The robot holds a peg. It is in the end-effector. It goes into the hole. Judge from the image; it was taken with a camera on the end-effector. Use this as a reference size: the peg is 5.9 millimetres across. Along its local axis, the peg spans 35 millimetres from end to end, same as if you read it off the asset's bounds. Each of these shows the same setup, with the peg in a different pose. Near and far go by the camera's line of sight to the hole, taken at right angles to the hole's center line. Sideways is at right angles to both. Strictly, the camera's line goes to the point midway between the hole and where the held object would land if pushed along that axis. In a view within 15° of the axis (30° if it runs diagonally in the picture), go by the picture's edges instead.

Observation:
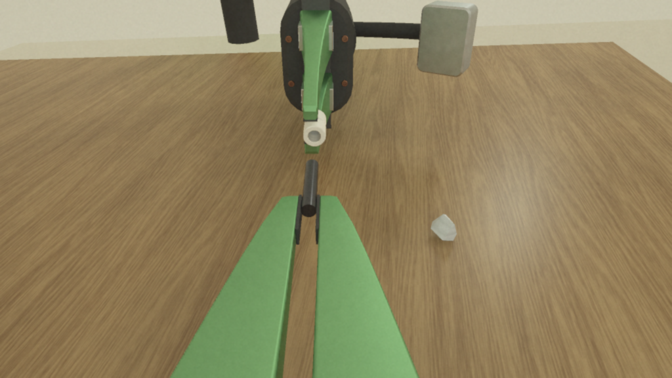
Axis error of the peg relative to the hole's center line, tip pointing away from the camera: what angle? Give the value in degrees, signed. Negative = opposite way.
0

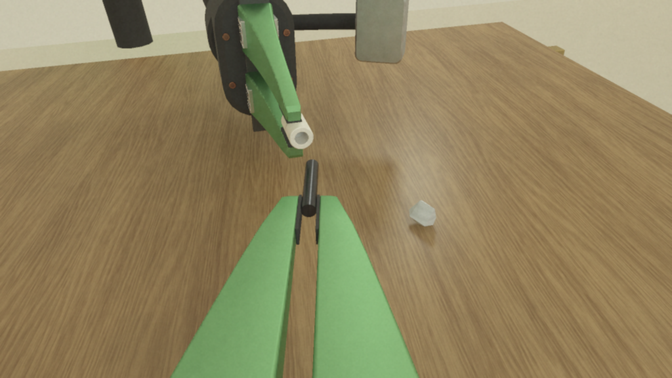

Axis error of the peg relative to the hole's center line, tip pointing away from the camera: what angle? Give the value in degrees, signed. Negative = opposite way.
6

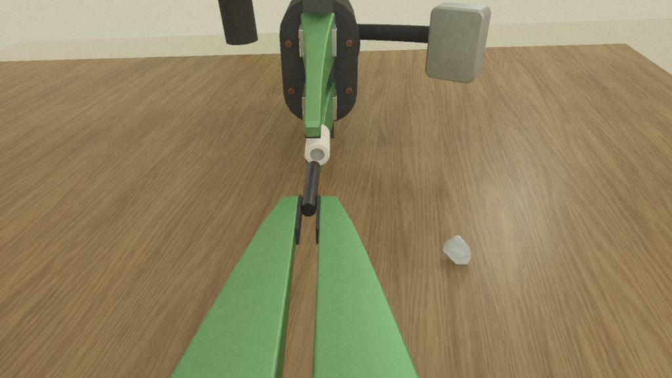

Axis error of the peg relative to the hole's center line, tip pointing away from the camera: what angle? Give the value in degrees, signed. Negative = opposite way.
2
